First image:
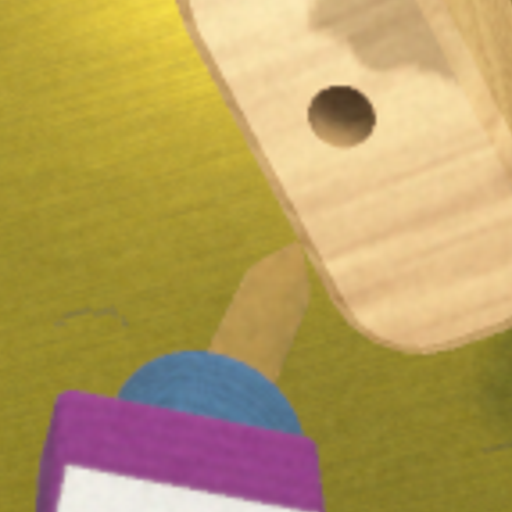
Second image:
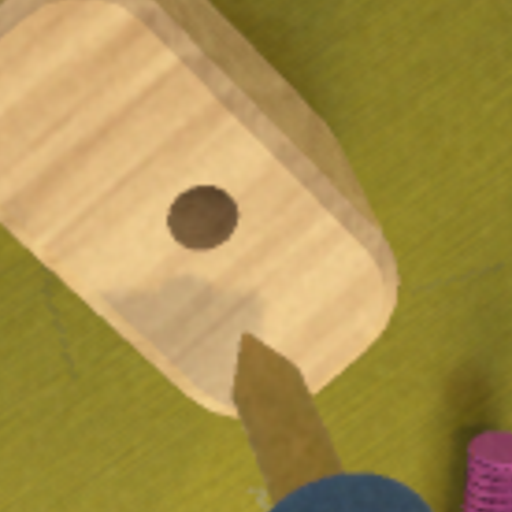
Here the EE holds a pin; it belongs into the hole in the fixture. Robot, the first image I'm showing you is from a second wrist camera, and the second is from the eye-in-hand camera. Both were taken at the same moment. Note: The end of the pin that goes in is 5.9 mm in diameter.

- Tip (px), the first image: [296, 246]
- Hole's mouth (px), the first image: [341, 116]
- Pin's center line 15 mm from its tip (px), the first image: [260, 324]
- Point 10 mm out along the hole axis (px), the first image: [327, 158]
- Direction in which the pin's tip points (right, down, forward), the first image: [0.25, -0.26, 0.93]
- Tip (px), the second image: [246, 336]
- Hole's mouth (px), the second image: [203, 218]
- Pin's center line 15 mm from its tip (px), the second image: [284, 428]
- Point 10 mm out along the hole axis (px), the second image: [217, 263]
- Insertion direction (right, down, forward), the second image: [-0.24, -0.32, 0.92]
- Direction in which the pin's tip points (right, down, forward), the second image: [-0.29, -0.33, 0.90]
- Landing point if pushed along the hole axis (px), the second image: [205, 208]
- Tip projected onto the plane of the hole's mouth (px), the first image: [336, 124]

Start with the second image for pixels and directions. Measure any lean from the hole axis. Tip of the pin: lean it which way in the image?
Right

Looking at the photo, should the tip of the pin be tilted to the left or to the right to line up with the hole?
To the right.

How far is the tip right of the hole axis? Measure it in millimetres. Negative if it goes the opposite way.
0.5

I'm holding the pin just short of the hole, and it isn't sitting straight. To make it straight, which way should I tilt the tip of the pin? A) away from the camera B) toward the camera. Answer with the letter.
A

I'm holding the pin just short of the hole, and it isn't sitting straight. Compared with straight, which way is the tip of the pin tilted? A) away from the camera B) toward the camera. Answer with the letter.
B
